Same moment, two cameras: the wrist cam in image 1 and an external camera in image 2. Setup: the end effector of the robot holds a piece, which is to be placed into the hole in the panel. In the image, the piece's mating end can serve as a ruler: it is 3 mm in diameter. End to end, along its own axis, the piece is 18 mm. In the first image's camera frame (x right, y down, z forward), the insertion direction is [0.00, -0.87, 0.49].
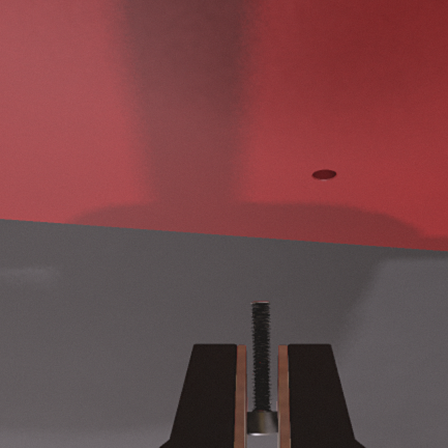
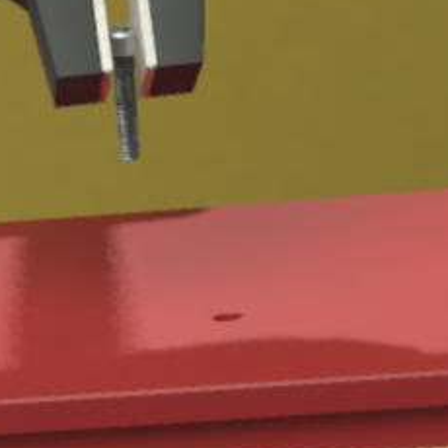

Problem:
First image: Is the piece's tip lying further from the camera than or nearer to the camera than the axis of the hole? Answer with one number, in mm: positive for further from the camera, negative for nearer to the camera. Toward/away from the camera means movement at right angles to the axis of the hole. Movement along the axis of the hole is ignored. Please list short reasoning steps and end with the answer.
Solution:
The first image: tip at (260, 301), hole at (324, 175)
The second image: tip at (130, 157), hole at (227, 316)
Let g be the gap along the axis, d the offset away from the first image's camera, and s the offset to the right in the first image
s ≈ -10.4 mm
In the first image it looks 18.1 mm out along the axis: 0.9 g + 0.43 d + 0.02 s = 18.1
In the second image it looks 22.6 mm out along the axis: 0.96 g - 0.27 d + 0.04 s = 22.6
Solving: g = 22.6 mm, d = -4.8 mm
So: -4.8
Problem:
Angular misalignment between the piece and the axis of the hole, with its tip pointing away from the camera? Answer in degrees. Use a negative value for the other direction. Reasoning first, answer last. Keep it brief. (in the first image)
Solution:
If it were straight, the piece would be seen about 74° from end-on
It's seen about 85° from end-on
Its back end leans 85 - 74 = 11° further from the camera, so its tip points nearer to the camera
So: -11
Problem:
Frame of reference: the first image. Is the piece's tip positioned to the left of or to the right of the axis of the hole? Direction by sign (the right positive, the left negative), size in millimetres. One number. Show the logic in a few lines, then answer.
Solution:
Tip at (260, 301), hole at (324, 175)
Gap along the axis ≈ 22.6 mm
Pushed straight in, it lands at (260, 163)
Its miss has a component of 63.5 px to the left
Scale that way ≈ 6.1 px/mm
Offset = 63.5 / 6.1 = 10.4 mm
So: -10.4
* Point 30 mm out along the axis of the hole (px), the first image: (333, 360)
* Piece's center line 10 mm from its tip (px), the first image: (261, 374)
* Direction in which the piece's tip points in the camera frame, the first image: [-0.02, -0.95, 0.32]
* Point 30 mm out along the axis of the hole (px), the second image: (207, 99)
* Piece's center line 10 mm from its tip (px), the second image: (125, 86)
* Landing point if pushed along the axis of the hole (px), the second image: (147, 317)
